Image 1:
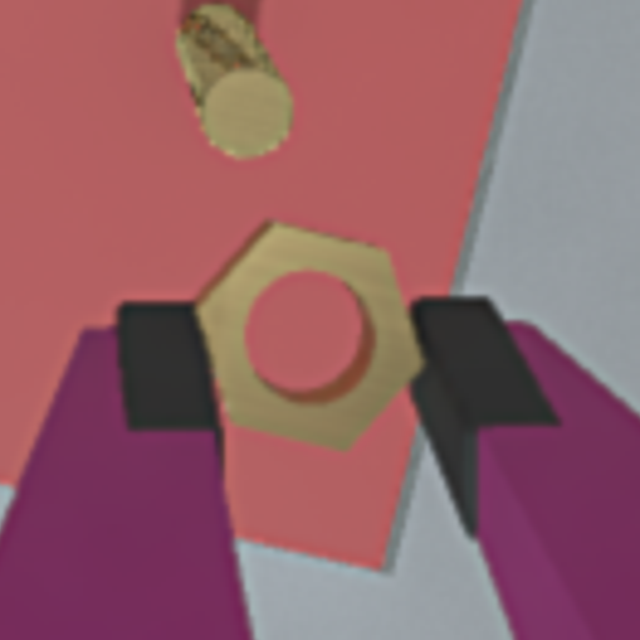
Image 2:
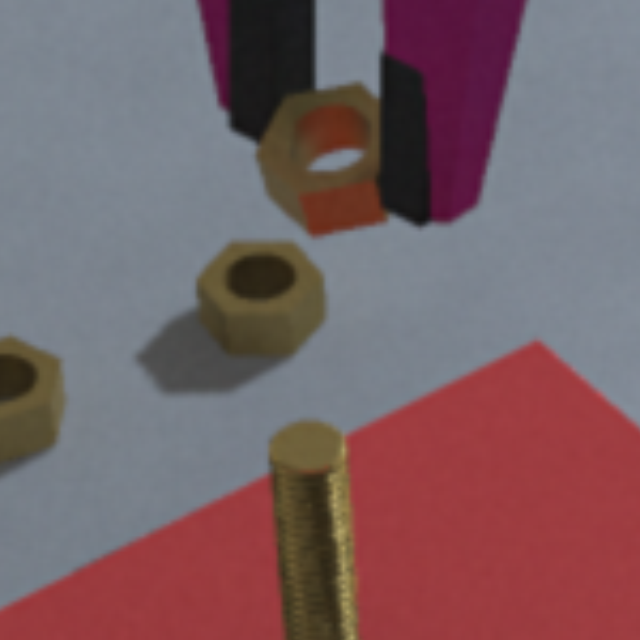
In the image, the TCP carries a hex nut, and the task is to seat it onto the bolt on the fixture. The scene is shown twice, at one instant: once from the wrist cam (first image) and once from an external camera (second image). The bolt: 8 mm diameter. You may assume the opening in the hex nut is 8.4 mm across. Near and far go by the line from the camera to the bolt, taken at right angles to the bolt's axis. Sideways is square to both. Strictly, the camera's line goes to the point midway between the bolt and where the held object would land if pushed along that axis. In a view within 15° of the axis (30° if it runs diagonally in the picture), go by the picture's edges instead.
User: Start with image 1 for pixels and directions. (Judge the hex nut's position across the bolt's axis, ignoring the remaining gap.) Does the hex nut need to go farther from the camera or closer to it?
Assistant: Closer to the camera, by 7.9 mm.
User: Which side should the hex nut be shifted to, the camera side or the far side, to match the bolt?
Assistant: The camera side, 7.9 mm.
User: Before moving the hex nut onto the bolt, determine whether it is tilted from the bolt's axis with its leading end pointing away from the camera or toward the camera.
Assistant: away
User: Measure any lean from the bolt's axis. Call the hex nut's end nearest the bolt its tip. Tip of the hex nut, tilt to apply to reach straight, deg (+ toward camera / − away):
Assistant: 12°
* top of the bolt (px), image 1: (247, 112)
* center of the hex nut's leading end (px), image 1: (298, 325)
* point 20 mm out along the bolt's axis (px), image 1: (274, 175)
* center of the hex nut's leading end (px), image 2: (342, 183)
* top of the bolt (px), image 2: (307, 444)
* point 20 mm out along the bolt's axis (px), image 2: (296, 291)
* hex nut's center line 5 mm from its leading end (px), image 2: (332, 150)
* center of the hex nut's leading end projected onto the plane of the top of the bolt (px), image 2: (356, 398)
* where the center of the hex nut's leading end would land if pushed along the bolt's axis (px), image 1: (256, 210)
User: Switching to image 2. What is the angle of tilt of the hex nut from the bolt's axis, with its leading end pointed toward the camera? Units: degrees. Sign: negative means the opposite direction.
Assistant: -10
